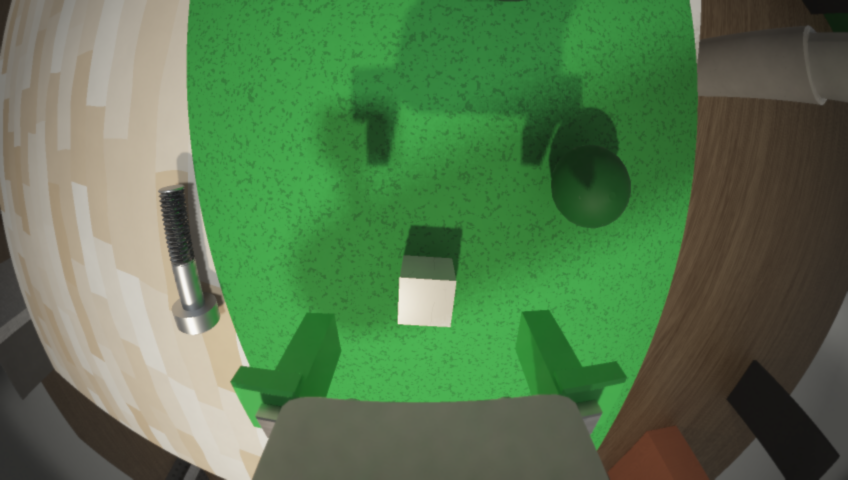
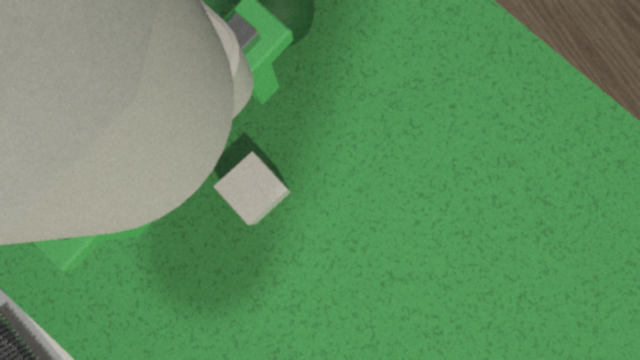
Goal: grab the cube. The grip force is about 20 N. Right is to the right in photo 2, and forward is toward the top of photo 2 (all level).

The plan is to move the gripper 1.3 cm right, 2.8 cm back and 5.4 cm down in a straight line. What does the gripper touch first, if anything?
Nothing
